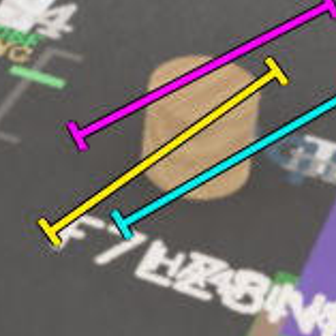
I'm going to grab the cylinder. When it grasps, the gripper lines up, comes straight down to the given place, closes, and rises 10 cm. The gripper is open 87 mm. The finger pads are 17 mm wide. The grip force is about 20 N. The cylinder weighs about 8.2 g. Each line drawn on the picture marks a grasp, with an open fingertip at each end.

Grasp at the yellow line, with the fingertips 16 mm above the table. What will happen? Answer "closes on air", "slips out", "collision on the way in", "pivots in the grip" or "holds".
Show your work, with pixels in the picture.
Open fingertips: (49, 232) and (276, 71)
Way in: clear.
The fingers overlap it by 8 mm from their tips.
Width at the pads: 26 mm
Once gripped, the pads press on it head-on.
Weight: about 8.2 g
Center of mass: (199, 127), 2 mm horizontally from the middle of where it's gripped
The pads can hold that.
Answer: holds
